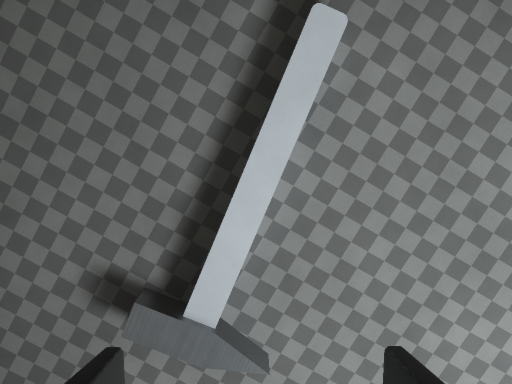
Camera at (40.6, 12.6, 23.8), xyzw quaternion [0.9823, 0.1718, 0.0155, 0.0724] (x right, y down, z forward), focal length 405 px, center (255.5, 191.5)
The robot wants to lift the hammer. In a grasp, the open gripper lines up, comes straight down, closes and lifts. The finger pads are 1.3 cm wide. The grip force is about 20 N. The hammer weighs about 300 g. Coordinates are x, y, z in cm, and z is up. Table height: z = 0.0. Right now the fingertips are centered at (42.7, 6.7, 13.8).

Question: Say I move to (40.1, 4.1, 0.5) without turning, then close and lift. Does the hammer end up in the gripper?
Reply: Yes.
